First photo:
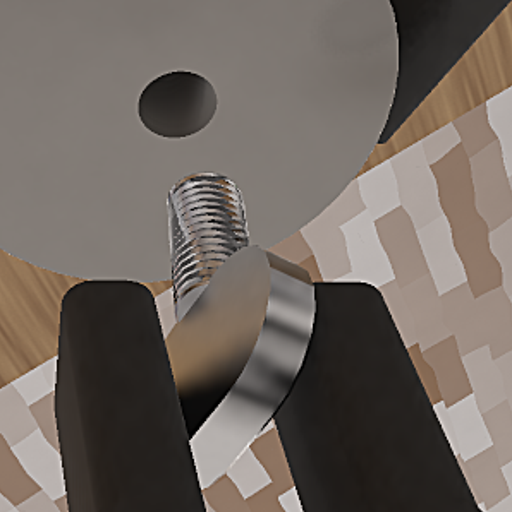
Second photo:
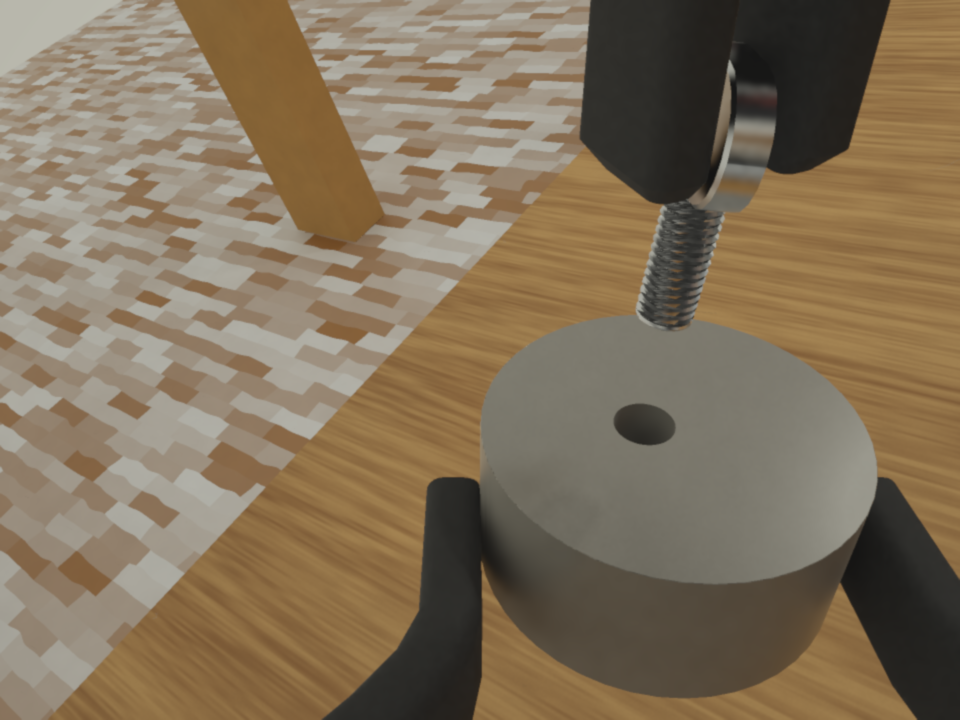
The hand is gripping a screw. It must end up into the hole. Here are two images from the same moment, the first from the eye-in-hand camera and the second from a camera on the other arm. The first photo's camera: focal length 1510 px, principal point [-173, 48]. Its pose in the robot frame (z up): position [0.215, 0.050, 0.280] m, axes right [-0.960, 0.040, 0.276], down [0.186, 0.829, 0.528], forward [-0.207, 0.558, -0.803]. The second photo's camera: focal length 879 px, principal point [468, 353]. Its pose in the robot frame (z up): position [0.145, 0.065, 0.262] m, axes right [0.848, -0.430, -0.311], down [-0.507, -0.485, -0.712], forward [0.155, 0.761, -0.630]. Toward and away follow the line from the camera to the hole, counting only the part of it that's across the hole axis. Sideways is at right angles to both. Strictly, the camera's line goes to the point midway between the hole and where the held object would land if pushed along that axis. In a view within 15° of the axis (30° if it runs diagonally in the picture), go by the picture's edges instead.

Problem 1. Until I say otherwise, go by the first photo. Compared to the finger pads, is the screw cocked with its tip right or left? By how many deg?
Right, 7°

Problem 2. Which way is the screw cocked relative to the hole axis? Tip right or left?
Right
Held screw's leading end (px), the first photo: [205, 200]
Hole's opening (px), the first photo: [177, 105]
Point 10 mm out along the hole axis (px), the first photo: [202, 181]
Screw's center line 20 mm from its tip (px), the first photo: [225, 408]
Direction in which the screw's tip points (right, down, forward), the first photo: [0.16, -0.49, 0.86]
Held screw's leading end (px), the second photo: [663, 316]
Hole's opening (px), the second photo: [644, 423]
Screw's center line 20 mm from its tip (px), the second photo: [729, 82]
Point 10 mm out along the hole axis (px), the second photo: [658, 337]
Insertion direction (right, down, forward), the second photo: [0.00, 0.79, 0.62]
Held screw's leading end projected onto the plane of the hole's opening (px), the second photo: [645, 422]
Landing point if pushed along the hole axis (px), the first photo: [174, 106]
